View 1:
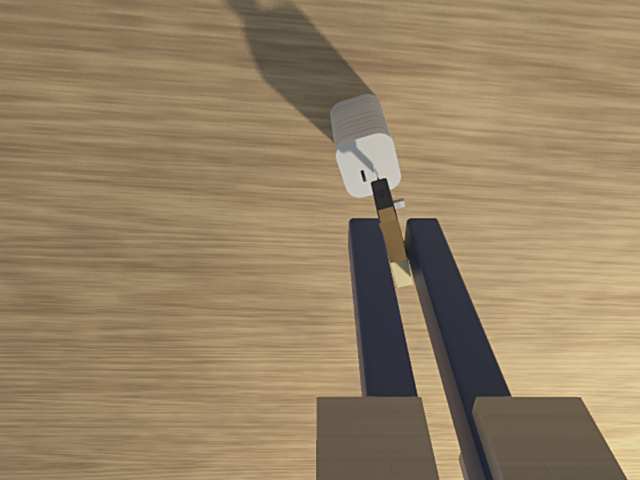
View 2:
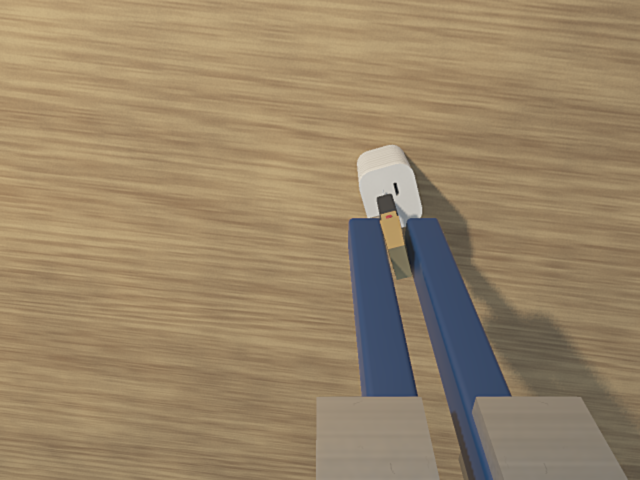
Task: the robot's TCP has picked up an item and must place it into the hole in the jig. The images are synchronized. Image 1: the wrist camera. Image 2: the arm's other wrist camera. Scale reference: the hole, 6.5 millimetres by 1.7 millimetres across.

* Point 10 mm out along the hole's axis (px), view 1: (366, 189)
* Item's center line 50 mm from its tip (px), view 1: (396, 250)
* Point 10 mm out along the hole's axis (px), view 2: (398, 196)
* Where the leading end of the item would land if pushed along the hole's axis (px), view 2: (383, 193)
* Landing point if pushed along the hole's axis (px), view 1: (376, 171)
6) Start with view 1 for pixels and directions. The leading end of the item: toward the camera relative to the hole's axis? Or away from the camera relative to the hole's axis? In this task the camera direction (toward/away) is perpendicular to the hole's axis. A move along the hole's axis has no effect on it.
Toward
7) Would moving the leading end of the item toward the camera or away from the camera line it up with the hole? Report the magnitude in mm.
Away, 1 mm
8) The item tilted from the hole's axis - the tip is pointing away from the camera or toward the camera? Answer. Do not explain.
Away
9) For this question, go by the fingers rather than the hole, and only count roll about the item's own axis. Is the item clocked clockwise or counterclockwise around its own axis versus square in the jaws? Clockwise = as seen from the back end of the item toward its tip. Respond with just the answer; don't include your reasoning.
Counterclockwise
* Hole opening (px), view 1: (363, 176)
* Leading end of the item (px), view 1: (376, 173)
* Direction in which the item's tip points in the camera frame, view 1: [-0.04, -0.65, 0.76]
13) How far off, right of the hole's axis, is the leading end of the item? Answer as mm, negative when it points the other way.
6
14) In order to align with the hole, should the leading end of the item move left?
Yes
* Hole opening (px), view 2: (396, 189)
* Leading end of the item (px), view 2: (384, 195)
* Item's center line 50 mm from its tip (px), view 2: (396, 246)
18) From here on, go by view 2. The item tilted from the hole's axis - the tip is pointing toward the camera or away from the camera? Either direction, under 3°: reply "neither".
neither
